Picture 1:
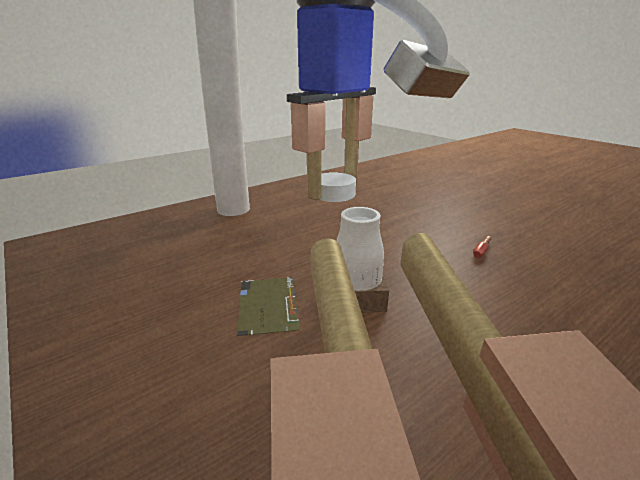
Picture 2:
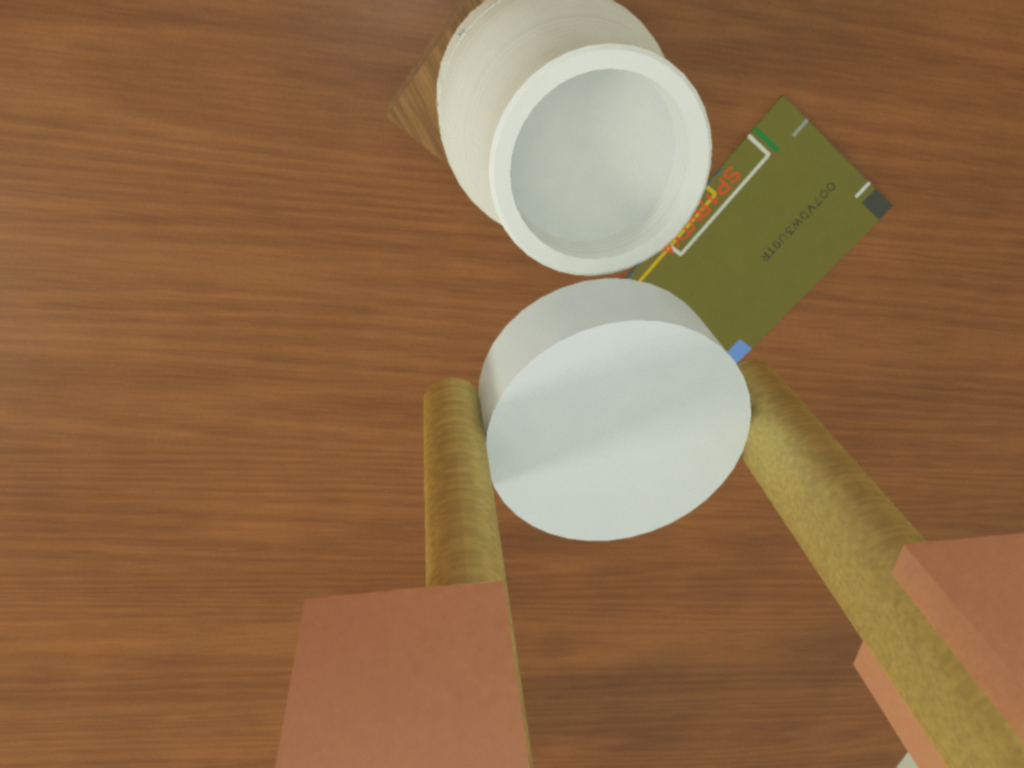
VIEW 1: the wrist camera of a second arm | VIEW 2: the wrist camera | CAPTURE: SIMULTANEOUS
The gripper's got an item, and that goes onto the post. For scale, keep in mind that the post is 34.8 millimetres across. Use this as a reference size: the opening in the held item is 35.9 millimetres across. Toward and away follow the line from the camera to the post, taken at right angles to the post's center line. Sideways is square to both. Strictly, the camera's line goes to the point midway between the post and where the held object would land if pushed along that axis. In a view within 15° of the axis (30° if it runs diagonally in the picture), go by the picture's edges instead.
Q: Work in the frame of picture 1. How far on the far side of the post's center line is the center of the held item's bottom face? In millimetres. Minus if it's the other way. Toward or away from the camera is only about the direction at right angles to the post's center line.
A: 22
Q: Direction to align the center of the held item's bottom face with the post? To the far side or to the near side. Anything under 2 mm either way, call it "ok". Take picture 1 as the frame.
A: Near side
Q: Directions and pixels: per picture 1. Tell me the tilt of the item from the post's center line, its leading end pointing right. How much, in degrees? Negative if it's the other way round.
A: 0
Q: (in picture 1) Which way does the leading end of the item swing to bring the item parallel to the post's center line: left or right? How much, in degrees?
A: 0°
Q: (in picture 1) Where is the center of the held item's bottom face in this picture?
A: (333, 194)
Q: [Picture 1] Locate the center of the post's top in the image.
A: (360, 213)
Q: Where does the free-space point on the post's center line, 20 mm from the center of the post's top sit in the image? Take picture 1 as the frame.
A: (361, 192)
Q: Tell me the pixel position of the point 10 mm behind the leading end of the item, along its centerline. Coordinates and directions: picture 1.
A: (333, 183)
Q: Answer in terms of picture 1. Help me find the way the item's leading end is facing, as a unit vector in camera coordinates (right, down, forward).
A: [0.00, 0.89, 0.46]
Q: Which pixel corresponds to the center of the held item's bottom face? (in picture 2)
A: (597, 389)
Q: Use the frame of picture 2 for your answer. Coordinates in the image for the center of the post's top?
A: (602, 170)
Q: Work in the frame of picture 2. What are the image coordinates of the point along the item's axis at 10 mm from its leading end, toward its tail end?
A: (612, 423)
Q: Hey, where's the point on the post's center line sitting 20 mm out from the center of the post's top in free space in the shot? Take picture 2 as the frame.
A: (639, 210)
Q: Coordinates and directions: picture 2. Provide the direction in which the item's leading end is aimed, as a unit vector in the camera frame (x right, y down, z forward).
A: [-0.12, -0.52, 0.85]
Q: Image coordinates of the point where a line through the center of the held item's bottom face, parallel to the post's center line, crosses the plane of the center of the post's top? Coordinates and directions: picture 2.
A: (585, 361)
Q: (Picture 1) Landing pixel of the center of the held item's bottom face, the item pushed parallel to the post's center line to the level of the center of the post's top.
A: (333, 203)
